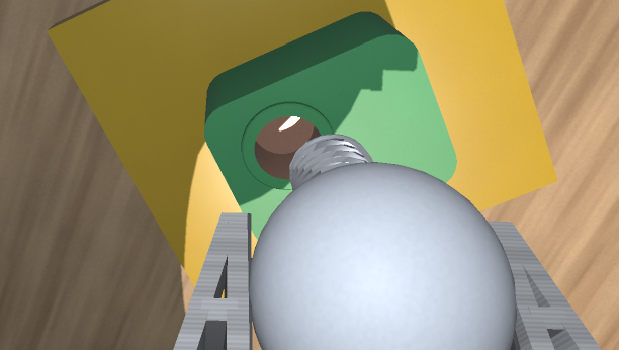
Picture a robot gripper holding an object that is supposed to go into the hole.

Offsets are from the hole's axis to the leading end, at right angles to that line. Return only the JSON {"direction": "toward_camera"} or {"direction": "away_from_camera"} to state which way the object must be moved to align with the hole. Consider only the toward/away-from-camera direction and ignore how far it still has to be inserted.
{"direction": "away_from_camera"}
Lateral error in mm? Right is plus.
7.6 mm
